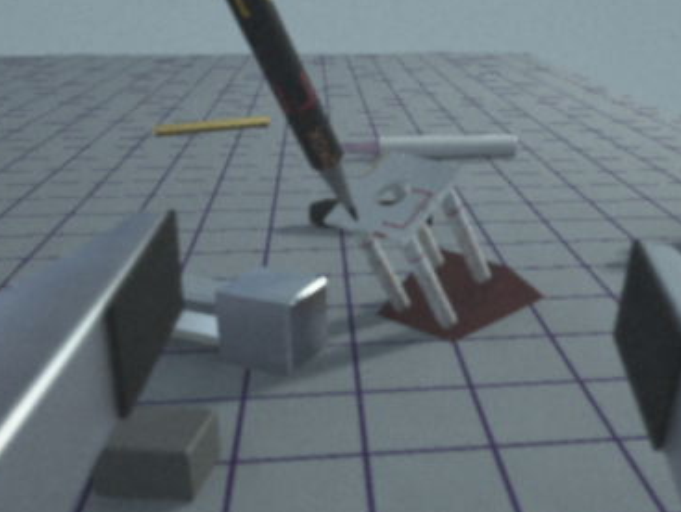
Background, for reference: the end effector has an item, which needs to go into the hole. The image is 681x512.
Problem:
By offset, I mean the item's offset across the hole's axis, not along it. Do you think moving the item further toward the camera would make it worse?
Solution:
Yes

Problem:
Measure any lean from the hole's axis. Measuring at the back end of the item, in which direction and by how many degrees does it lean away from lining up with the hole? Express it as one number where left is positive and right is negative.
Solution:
-2.2°

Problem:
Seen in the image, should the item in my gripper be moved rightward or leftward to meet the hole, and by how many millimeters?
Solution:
Rightward, 11.8 mm

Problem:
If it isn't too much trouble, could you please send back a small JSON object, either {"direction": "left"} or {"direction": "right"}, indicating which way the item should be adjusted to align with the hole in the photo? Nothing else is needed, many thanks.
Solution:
{"direction": "right"}
